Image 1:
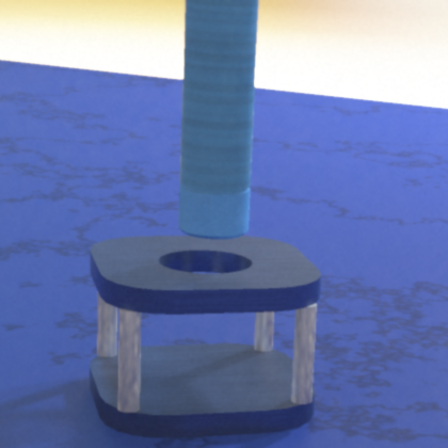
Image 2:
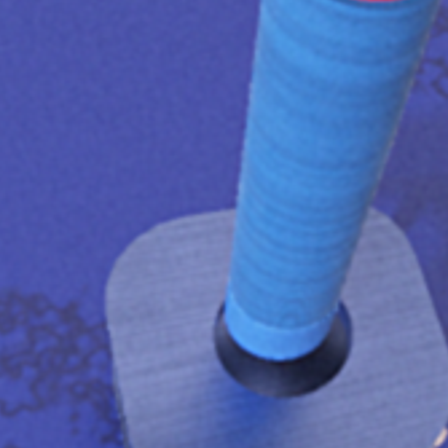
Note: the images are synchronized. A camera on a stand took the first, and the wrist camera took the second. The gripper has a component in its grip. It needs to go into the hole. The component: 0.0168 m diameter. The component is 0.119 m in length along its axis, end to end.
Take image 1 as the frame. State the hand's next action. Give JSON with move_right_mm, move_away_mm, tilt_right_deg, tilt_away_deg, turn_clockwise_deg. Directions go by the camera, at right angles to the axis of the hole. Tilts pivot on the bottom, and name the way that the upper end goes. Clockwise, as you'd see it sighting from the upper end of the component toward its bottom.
{"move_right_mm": -1.7, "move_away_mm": 0.3, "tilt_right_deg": 0, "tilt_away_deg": 1, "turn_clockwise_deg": 0}
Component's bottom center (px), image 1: (213, 231)
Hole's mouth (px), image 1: (205, 261)
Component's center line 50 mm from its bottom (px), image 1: (221, 22)
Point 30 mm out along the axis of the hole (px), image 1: (209, 139)
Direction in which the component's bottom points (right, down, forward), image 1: [-0.07, 0.95, 0.29]
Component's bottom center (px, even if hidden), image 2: (279, 312)
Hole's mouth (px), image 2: (285, 332)
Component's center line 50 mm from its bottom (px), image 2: (320, 131)
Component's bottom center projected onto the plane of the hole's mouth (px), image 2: (274, 331)
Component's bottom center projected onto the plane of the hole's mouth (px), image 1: (212, 262)
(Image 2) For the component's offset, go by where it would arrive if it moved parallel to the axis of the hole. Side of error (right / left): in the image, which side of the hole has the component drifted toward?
Left
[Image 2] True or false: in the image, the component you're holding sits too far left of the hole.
True
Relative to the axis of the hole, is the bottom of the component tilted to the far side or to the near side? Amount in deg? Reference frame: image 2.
0 deg
